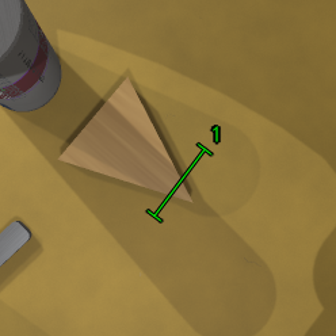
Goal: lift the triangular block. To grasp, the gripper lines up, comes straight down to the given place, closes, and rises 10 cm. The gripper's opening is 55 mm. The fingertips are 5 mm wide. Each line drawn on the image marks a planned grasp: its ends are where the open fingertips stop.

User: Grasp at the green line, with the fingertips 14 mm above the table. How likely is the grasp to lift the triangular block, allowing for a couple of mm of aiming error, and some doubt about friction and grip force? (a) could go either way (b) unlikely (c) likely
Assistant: c
